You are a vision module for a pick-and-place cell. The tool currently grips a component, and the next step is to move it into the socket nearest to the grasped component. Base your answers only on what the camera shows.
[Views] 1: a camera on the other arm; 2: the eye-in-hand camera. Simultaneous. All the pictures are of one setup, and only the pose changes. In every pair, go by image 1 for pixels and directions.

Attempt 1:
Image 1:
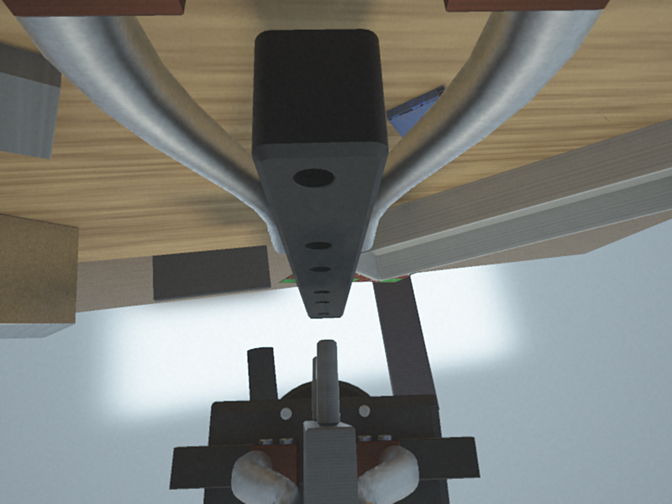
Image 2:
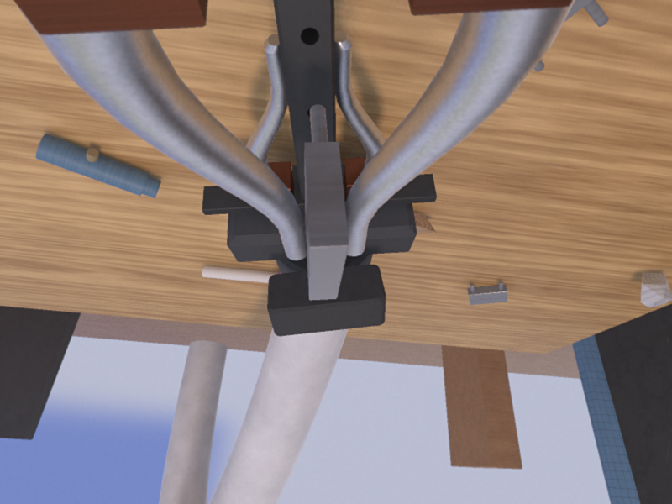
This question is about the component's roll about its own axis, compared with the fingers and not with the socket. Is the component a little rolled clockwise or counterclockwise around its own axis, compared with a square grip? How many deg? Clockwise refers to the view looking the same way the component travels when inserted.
clockwise, 4°
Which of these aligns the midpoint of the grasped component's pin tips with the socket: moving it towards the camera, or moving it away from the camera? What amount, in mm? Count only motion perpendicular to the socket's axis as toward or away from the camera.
away, 8.7 mm
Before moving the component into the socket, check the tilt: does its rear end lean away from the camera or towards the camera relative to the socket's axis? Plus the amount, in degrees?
towards, 4°
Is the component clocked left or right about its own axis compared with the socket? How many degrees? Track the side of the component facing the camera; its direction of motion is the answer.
right, 4°
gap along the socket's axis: 17.9 mm

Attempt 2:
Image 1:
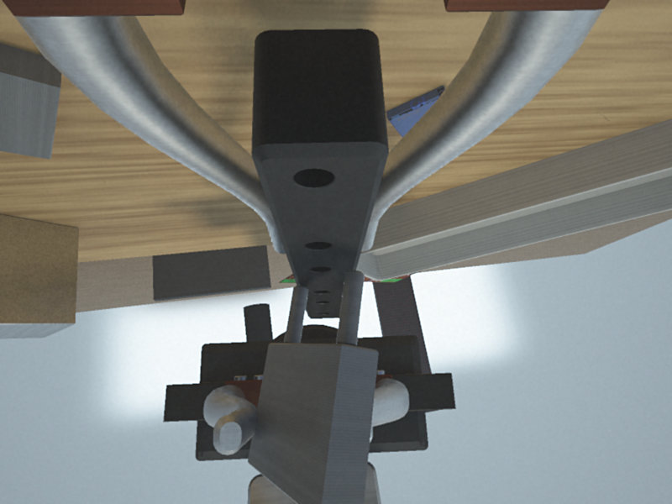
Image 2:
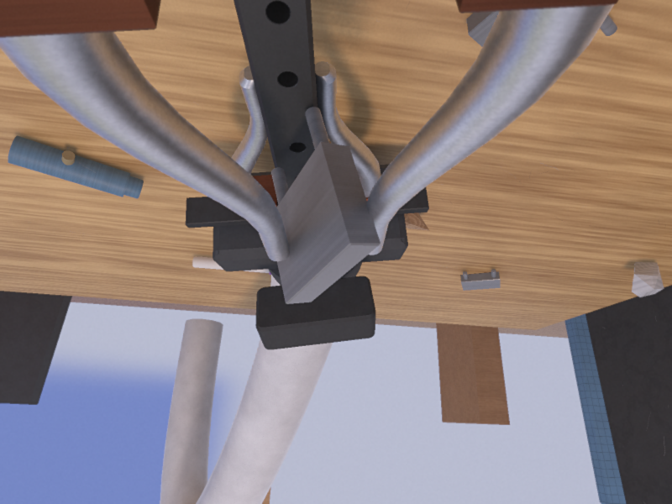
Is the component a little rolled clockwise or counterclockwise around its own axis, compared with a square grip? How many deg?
clockwise, 29°
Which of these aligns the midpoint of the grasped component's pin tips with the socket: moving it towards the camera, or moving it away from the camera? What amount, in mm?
away, 9.2 mm
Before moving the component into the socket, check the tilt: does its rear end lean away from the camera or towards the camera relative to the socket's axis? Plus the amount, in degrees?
0°
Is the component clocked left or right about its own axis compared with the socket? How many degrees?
right, 29°
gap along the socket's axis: 1.5 mm
